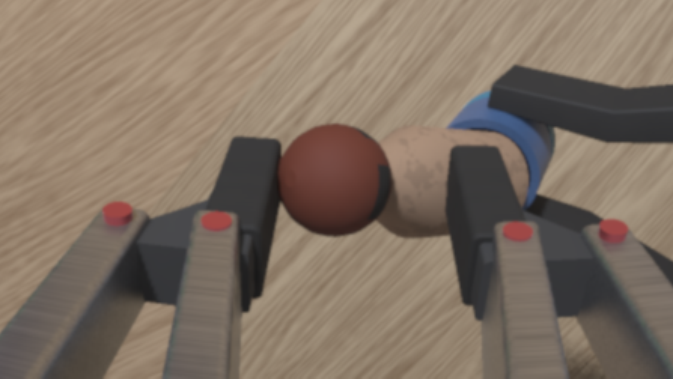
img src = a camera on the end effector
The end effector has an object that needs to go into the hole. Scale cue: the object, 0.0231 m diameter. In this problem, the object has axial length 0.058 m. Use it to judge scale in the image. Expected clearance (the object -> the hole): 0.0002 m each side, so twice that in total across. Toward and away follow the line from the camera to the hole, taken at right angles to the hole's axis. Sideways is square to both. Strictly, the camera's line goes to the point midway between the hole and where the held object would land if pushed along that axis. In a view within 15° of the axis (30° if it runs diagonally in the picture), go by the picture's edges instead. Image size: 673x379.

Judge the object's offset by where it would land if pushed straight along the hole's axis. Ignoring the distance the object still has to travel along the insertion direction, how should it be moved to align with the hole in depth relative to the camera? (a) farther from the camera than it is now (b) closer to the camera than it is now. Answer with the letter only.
a
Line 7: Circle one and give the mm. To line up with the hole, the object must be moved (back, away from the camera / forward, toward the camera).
Back, away from the camera, 2 mm
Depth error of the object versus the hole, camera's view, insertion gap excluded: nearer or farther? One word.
nearer
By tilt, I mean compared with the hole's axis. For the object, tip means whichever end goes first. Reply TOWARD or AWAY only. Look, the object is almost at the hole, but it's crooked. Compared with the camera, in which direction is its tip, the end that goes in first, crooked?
AWAY
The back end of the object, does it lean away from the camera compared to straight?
No
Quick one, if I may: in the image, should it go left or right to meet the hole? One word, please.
left
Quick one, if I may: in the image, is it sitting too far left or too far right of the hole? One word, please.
right
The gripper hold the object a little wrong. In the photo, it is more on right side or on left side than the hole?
Right side
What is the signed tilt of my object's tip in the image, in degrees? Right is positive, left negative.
29°
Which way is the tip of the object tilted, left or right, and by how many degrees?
Right, 29 degrees
